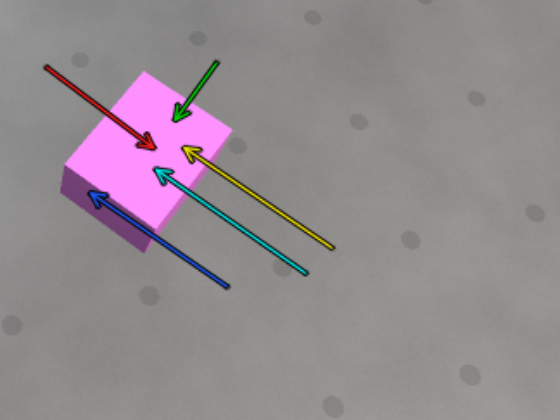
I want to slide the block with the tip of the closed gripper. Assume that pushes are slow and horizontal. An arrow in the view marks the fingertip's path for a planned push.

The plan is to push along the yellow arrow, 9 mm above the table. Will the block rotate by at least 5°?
Yes.
